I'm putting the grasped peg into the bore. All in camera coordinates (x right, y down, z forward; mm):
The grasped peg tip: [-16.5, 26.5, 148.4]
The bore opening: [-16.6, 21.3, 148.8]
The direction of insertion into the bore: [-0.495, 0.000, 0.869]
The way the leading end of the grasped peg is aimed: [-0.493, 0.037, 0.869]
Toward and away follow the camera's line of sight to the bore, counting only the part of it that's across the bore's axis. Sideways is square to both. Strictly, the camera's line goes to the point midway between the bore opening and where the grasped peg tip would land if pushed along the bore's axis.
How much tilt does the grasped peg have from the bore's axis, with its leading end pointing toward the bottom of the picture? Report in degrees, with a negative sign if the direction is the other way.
2

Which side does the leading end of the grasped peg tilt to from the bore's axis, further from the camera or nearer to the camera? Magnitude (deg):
Further, 1 deg

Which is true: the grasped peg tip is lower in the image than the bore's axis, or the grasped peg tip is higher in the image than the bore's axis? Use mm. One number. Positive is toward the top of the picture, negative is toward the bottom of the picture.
-5
